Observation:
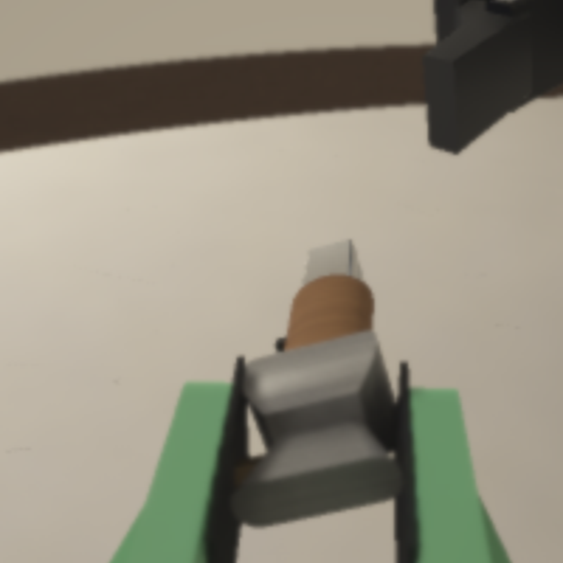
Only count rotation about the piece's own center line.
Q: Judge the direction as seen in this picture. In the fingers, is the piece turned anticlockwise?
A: yes

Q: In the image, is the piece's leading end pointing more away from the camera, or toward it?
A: away

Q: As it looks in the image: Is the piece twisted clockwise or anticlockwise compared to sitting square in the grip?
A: anticlockwise

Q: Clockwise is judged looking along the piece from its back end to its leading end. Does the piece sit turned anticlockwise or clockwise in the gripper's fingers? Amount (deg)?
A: anticlockwise, 17°

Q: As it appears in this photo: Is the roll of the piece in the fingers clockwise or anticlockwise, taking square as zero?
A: anticlockwise
